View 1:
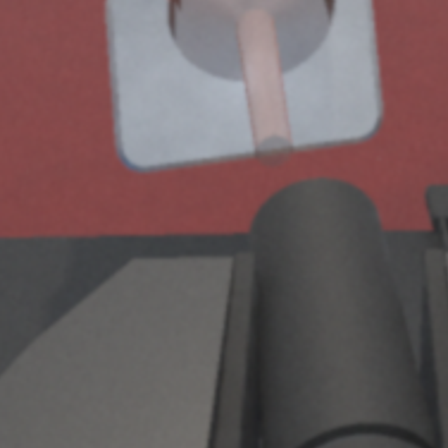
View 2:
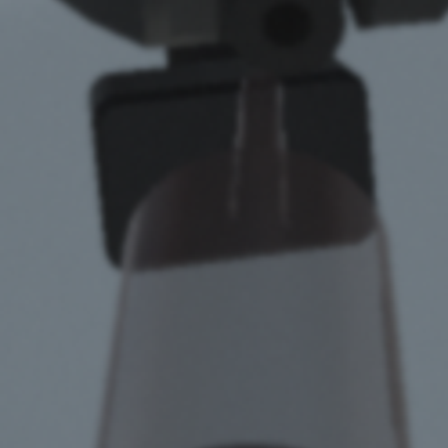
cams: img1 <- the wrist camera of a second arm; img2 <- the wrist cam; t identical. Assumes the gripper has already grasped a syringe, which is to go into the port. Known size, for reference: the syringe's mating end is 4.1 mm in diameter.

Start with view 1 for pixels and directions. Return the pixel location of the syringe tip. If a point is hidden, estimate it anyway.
[274, 151]

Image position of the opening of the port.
[315, 233]

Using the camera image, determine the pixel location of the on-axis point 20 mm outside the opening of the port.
[292, 86]

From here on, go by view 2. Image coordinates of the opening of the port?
[287, 24]

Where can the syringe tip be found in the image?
[261, 85]

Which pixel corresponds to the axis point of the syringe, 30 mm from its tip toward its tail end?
[256, 325]

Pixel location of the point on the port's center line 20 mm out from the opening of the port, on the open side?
[296, 142]

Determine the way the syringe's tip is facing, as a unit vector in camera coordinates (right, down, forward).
[0.00, -0.47, 0.88]

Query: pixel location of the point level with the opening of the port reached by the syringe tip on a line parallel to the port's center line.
[259, 33]

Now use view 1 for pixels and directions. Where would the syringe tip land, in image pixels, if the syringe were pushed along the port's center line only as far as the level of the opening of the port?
[283, 228]

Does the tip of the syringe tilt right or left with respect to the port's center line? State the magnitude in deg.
Right, 1 degree

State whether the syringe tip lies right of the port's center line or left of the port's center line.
Left

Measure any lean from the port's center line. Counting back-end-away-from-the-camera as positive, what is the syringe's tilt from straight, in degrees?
-2 degrees

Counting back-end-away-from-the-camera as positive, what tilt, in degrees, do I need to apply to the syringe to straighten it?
2 degrees

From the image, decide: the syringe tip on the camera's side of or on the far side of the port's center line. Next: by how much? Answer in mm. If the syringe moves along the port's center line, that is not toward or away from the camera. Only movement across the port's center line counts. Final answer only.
Camera's side, 1 mm

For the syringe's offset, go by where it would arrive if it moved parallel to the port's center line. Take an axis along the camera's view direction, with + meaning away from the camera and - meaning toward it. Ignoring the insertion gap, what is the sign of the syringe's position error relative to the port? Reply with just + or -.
-
